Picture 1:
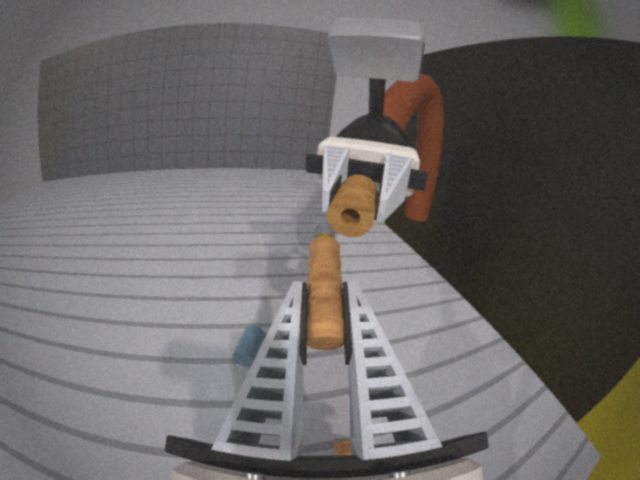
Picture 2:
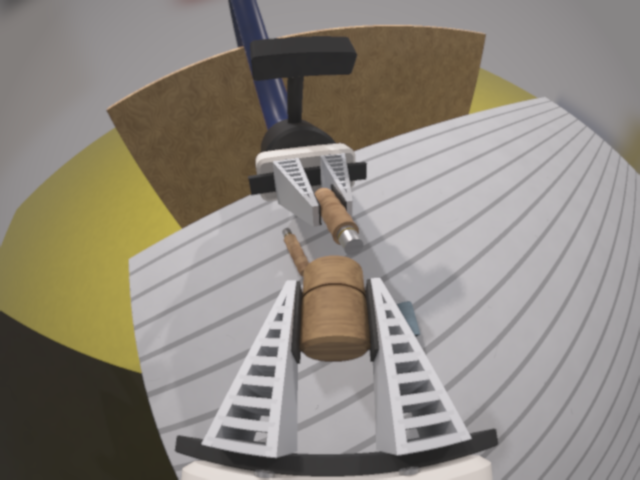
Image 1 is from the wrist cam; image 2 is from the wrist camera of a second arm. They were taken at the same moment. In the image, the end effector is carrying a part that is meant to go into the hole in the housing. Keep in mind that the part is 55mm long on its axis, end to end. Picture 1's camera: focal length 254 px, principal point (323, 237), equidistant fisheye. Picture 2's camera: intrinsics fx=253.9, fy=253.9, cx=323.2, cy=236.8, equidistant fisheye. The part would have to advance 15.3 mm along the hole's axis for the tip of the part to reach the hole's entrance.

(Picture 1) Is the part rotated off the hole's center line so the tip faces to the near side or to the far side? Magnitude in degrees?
6° to the near side
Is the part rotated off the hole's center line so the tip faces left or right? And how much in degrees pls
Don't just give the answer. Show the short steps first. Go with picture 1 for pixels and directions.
Tip at (324, 229)
50 mm back along its center line: (325, 329)
If it were straight, that would be at (284, 310)
The difference has a component of 45.6 px right
At about 3.03 px/mm, that's 45.6 / 3.03 = 15.0 mm
Its tail end leans asin(15.0 / 50) = 17° that way, so its tip points left
So: 17° left
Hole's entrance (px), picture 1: (350, 217)
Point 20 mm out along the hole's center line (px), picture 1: (342, 238)
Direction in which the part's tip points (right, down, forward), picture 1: [-0.01, -0.70, 0.72]
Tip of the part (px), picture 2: (354, 247)
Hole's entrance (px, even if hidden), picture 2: (333, 274)
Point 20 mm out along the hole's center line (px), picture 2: (332, 240)
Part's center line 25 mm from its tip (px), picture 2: (337, 220)
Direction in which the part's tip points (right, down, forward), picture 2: [0.25, 0.54, -0.81]
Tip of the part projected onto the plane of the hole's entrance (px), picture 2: (357, 274)
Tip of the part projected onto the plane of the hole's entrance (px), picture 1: (331, 214)
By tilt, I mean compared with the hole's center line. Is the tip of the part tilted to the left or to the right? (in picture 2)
The tip is tilted to the right.
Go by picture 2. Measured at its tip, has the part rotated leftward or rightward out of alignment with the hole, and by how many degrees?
Rightward, 16°
